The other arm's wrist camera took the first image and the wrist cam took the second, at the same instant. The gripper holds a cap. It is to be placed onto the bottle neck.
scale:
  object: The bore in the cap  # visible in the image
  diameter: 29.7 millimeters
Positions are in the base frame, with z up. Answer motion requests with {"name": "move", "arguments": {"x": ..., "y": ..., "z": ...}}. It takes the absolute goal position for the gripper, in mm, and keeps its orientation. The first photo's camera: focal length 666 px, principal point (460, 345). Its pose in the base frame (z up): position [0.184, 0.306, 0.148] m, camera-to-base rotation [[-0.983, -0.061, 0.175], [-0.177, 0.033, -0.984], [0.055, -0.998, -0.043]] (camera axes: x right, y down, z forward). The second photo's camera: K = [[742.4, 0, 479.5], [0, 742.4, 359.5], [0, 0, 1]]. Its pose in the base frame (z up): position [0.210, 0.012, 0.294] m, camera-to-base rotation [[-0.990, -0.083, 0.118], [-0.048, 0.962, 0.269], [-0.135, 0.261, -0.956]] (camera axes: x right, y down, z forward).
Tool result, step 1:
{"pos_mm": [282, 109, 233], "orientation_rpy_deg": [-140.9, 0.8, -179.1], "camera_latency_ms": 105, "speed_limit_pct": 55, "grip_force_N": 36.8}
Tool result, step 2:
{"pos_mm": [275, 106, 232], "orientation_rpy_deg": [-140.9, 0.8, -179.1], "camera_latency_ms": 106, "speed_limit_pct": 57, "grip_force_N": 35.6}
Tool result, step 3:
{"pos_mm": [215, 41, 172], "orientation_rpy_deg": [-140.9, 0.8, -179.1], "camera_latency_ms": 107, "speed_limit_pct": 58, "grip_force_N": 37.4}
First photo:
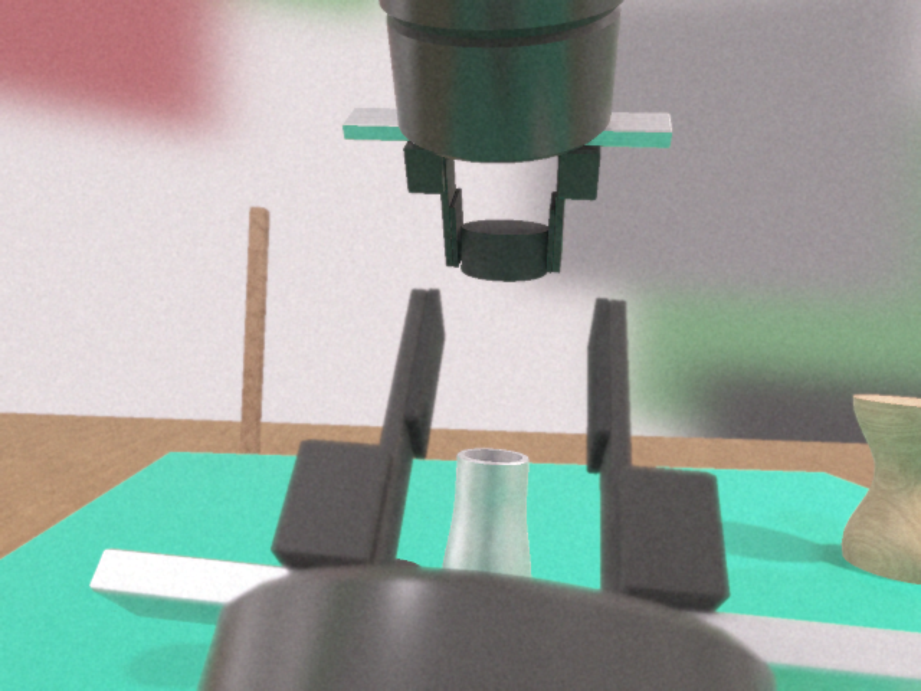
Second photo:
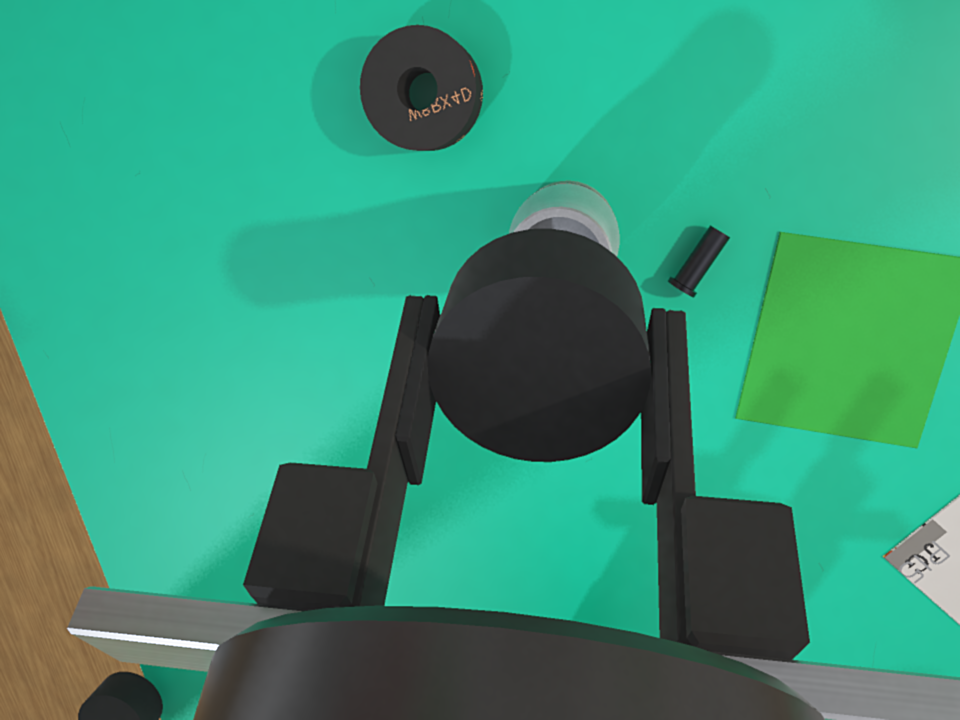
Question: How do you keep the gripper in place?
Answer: {"name": "move", "arguments": {"x": 215, "y": 41, "z": 172}}
